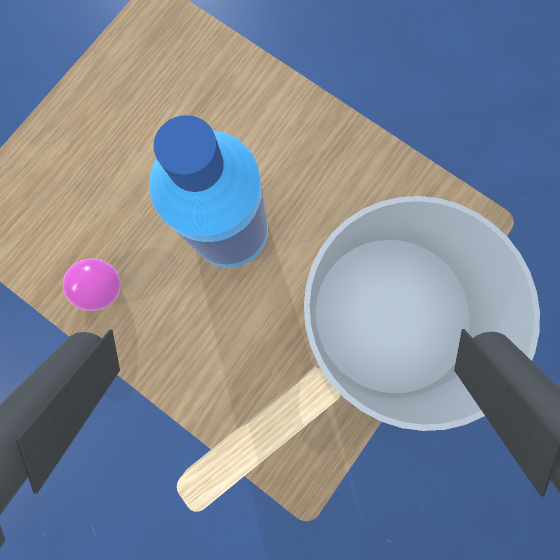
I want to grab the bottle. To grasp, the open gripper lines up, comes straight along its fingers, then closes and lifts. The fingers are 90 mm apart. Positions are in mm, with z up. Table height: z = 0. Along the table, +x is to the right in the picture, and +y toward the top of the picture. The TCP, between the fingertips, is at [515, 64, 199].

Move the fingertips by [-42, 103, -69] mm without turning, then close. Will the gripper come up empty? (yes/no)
no

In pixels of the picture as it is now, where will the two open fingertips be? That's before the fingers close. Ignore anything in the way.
[105, 127] and [292, 125]

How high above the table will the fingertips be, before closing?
129 mm
